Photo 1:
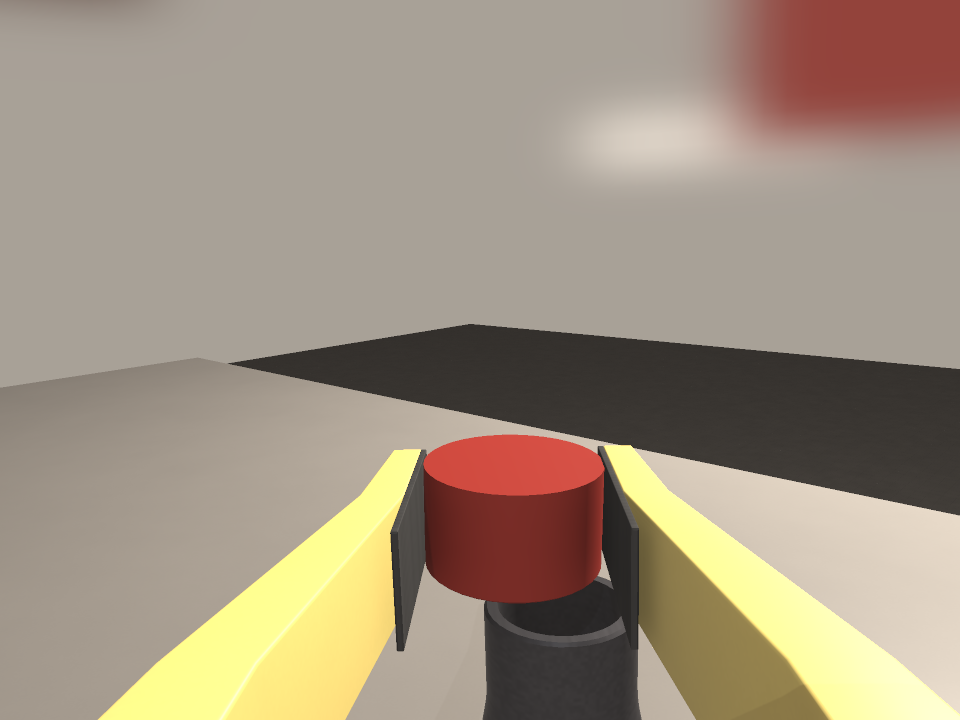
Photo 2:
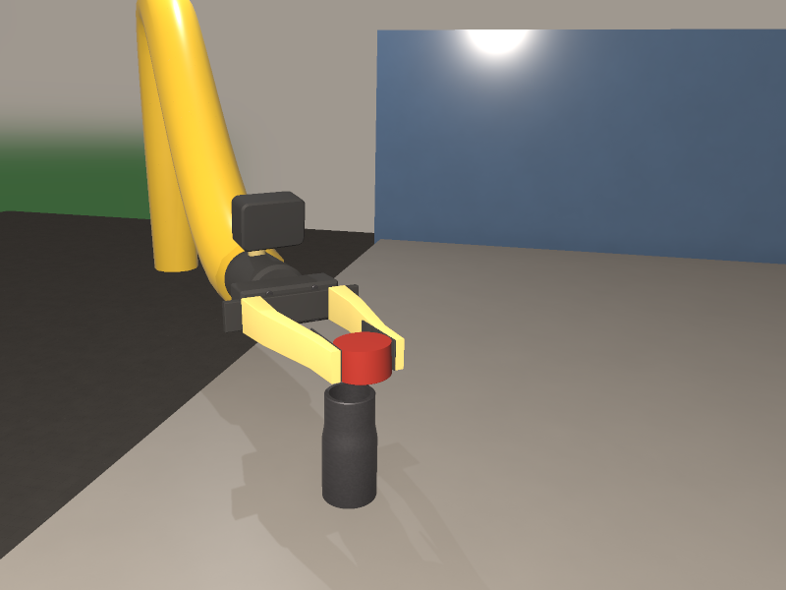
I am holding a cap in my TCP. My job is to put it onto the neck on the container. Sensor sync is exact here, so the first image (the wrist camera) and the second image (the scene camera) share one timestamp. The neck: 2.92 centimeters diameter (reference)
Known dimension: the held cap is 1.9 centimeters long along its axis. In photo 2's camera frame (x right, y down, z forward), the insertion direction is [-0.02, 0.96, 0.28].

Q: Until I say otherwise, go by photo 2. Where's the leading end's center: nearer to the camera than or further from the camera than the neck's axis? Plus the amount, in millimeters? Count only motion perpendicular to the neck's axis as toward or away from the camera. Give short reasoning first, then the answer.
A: Photo 2: leading end at [363, 373], neck at [349, 392]
Photo 1: leading end at [512, 559], neck at [560, 602]
Let g be the gap along the axis, d the offset away from photo 2's camera, and s the offset to the right in photo 2
s ≈ 7.5 mm
In photo 2 it looks 10.4 mm out along the axis: 0.9 g + 0.43 d - 0.01 s = 10.4
In photo 1 it looks 7.7 mm out along the axis: 0.89 g - 0.43 d + 0.19 s = 7.7
Solving: g = 9.4 mm, d = 4.8 mm
Final answer: Further, 4.8 mm
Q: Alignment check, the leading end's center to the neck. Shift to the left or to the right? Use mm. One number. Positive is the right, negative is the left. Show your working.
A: Leading end at [363, 373], neck at [349, 392]
Gap along the axis ≈ 9.3 mm
Pushed straight on, it lands at [363, 388]
Its miss has a component of 13.1 px to the right
Scale that way ≈ 1.75 px/mm
Offset = 13.1 / 1.75 = 7.5 mm
Final answer: -7.5
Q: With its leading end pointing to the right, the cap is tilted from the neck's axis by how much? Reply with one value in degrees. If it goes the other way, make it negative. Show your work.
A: Leading end at [363, 373]
10 mm back along its center line: [362, 357]
If it were straight, that would be at [363, 357]
The difference has a component of 0.7 px to the left
At about 1.77 px/mm, that's 0.7 / 1.77 = 0.4 mm
Its back end leans asin(0.4 / 10) = 2° that way, so its leading end points to the right
Final answer: 2
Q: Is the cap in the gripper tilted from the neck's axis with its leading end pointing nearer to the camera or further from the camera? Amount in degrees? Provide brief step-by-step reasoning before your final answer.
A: If it were straight, the cap would be seen about 66° from end-on
It's seen about 67° from end-on
Its back end leans 67 - 66 = 1° further from the camera, so its leading end points nearer to the camera
Final answer: Nearer, 1°
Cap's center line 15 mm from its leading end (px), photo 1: [513, 483]
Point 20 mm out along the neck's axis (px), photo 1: [558, 503]
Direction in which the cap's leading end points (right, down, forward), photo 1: [0.00, 0.98, 0.20]
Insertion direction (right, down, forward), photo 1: [0.03, 0.98, 0.17]
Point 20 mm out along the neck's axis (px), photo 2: [350, 359]
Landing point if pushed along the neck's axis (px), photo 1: [514, 605]
